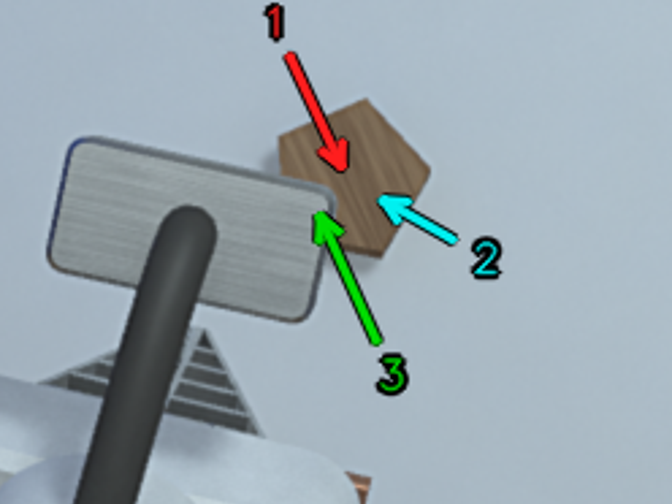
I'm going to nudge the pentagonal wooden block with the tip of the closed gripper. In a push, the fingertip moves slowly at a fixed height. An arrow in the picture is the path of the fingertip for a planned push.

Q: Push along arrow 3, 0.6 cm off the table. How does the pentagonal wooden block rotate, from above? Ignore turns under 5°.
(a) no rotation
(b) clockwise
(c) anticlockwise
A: b
